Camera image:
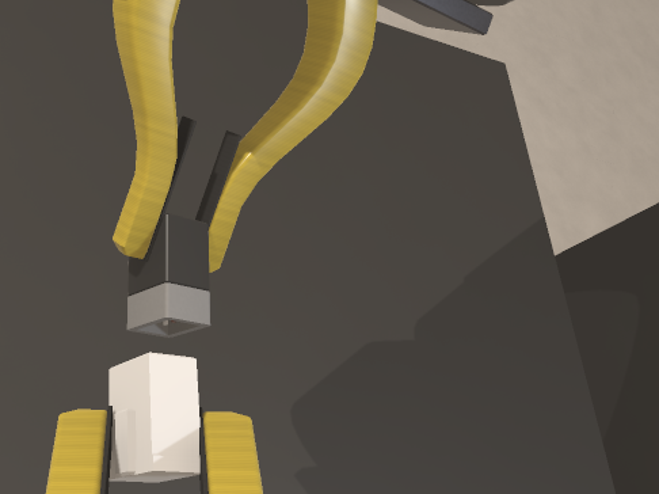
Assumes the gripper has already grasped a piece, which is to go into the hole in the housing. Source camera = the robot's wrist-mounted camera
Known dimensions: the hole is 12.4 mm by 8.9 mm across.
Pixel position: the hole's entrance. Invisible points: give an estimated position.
(168, 327)
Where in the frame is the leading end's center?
(151, 362)
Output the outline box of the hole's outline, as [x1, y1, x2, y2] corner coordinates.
[136, 319, 200, 335]
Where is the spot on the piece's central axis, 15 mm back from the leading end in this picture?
(155, 466)
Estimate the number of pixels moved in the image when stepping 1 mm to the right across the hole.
4.4
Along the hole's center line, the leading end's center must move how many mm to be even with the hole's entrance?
19.3 mm
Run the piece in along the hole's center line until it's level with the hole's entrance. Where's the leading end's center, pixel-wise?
(152, 243)
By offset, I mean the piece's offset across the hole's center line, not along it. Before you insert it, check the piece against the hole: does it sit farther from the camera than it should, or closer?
Closer
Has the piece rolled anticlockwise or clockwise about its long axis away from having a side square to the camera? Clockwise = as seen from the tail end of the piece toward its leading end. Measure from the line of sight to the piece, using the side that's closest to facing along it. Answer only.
clockwise
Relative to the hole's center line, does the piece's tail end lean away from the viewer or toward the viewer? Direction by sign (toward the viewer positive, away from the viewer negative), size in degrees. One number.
+1
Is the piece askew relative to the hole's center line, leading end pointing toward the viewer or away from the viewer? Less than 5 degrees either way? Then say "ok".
ok
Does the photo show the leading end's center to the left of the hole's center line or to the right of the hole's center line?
left
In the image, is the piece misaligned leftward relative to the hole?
Yes
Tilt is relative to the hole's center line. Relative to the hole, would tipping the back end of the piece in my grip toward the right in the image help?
No
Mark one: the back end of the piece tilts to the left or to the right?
right
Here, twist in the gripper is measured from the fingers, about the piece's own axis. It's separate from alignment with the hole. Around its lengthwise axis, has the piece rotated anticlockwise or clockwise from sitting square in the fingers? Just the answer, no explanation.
clockwise
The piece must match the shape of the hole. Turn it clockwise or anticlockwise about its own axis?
clockwise
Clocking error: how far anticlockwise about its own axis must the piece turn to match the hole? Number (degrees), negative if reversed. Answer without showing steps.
-3
